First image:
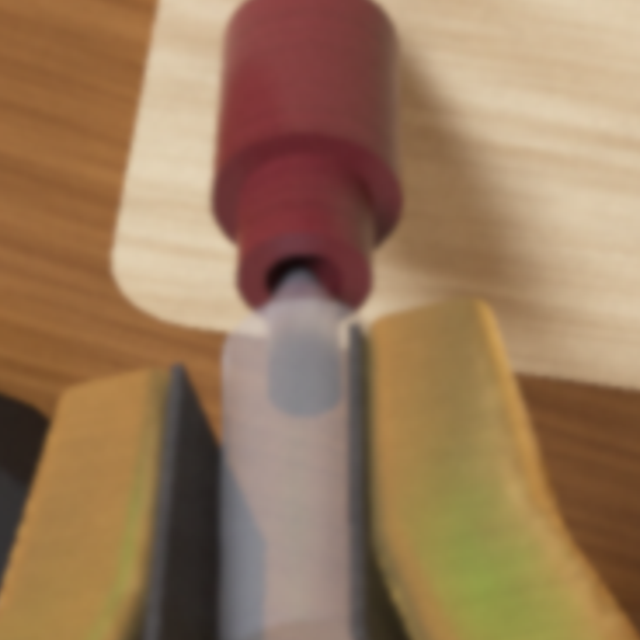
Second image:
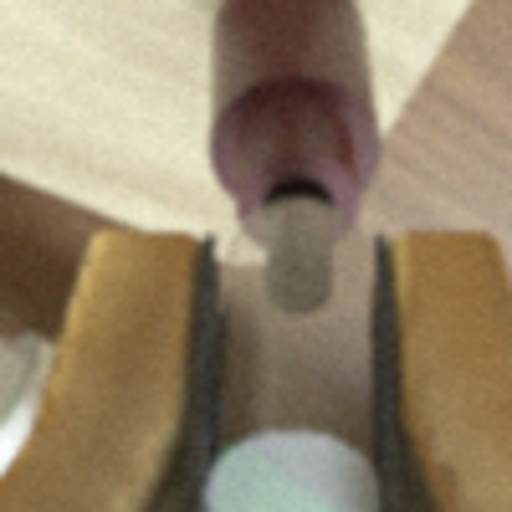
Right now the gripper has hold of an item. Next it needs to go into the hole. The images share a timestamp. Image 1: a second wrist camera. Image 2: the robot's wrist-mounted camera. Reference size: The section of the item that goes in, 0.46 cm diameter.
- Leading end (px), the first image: [302, 283]
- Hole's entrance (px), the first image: [304, 281]
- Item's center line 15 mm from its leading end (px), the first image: [306, 473]
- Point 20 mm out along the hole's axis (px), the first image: [297, 545]
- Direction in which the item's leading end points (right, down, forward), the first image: [-0.02, -0.60, 0.80]
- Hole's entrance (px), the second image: [297, 205]
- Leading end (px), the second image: [299, 208]
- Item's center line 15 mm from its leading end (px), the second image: [296, 347]
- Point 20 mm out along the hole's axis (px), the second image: [307, 397]
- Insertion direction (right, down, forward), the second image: [-0.03, -0.42, 0.91]
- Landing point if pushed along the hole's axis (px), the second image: [299, 206]
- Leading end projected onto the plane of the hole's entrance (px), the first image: [302, 280]

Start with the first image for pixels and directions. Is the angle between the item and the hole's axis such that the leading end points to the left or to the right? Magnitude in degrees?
Left, 2.3°

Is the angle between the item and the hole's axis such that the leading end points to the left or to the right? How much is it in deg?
Left, 2.3°
